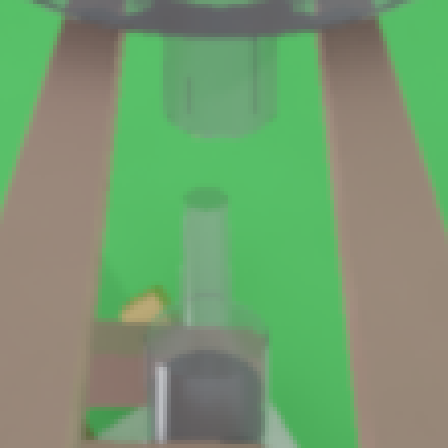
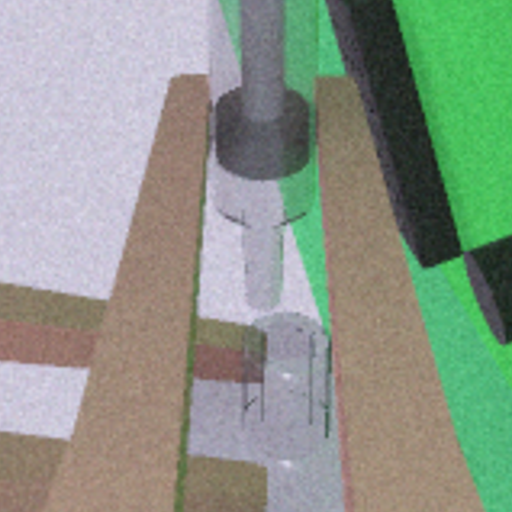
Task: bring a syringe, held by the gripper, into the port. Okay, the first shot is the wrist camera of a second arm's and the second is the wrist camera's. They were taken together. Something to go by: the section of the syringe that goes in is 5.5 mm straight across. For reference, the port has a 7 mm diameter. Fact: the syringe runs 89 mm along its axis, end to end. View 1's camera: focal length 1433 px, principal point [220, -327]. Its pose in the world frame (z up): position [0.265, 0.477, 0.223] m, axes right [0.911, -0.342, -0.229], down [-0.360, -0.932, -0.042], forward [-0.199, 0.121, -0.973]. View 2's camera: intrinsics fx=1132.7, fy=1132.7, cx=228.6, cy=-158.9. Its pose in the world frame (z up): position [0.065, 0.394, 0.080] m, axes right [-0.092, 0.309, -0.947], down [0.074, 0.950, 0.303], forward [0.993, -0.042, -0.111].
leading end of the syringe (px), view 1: [206, 198]
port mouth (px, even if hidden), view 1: [220, 111]
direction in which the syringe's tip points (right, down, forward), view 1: [0.00, -0.98, -0.20]
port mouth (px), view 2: [286, 341]
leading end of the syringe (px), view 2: [263, 299]
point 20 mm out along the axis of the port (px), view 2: [287, 214]
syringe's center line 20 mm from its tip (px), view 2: [263, 167]
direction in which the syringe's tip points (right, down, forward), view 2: [0.01, 0.95, 0.33]
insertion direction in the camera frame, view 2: [0.01, 0.95, 0.33]
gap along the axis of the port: 8.1 mm
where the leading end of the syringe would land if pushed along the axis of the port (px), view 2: [263, 349]
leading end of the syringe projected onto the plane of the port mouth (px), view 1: [206, 126]

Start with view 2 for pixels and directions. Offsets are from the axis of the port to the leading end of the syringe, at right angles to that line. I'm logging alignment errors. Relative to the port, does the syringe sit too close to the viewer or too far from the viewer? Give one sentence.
It sits too close to the viewer.
